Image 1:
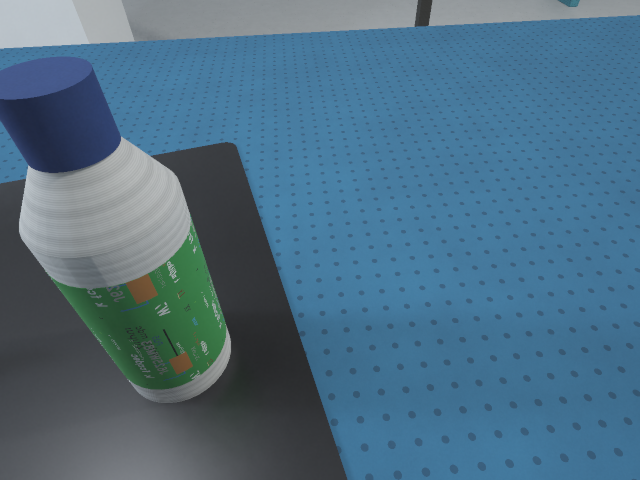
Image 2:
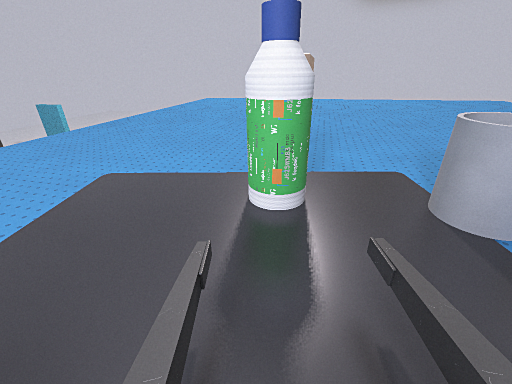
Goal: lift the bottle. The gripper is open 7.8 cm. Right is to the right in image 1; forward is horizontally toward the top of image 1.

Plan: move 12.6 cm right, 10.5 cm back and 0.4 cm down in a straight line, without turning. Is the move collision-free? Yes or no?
No
